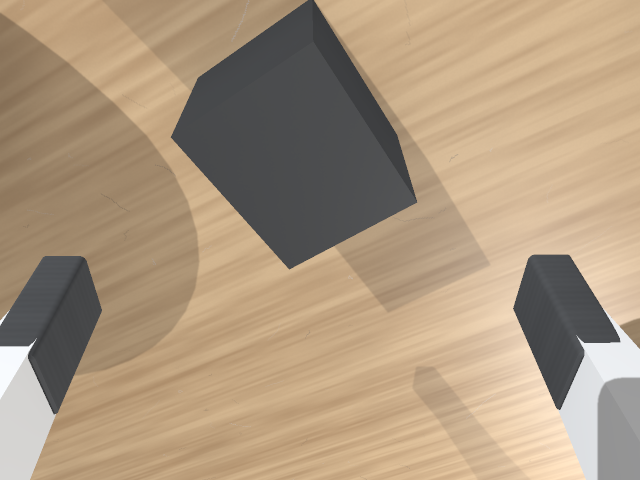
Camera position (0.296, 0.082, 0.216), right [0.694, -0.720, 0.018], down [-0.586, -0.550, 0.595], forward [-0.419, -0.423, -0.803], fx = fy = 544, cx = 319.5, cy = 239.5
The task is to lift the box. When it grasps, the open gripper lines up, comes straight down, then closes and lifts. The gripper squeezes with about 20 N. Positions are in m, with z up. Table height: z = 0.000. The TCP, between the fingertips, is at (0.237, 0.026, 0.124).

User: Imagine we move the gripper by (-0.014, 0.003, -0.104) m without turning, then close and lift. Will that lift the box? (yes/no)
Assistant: yes

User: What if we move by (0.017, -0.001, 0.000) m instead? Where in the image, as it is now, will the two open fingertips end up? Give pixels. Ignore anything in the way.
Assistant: (141, 243) and (589, 242)

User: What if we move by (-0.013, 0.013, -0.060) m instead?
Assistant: (95, 158) and (400, 158)

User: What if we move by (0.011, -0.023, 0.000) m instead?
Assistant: (206, 308) and (613, 306)

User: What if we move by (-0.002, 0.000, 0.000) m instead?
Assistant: (91, 288) and (513, 287)
